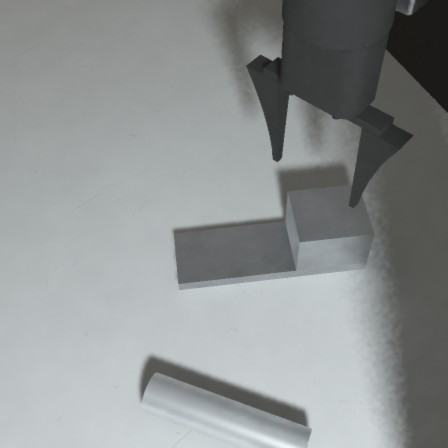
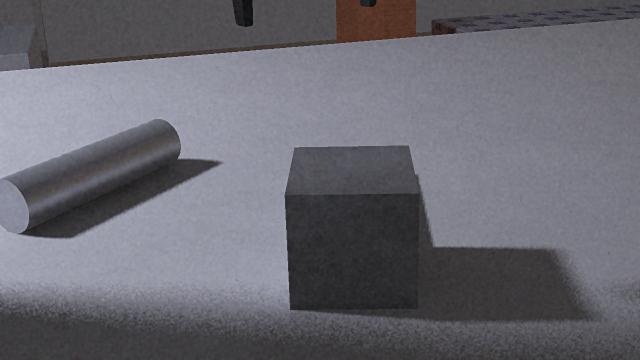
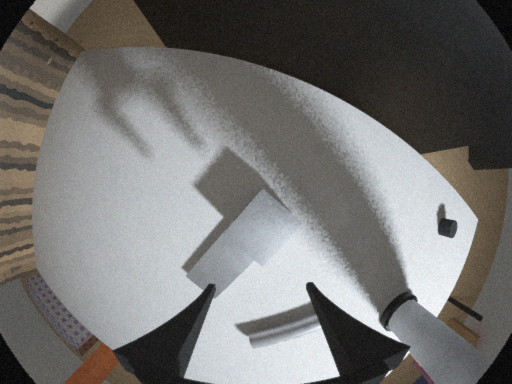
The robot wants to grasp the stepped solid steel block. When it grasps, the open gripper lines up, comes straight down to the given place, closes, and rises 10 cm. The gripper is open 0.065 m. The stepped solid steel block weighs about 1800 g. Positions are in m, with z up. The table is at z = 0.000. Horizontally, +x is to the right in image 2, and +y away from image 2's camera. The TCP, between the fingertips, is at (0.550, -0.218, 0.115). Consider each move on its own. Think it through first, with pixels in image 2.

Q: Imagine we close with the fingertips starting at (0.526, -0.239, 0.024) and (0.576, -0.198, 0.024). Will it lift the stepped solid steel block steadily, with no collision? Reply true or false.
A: Open fingertips: (263, 229) and (369, 192)
Their height above the table: 0.024 m
Way in: clear.
The fingers overlap it by 0.029 m from their tips.
They meet a corner or a slope.
That's too steep for friction to hold.
Answer: false

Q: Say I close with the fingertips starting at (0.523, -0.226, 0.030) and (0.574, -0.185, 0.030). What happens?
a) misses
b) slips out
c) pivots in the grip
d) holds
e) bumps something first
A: Open fingertips: (258, 205) and (363, 172)
Their height above the table: 0.030 m
Way in: clear.
The fingers overlap it by 0.022 m from their tips.
They meet a corner or a slope.
That's too steep for friction to hold.
Answer: b
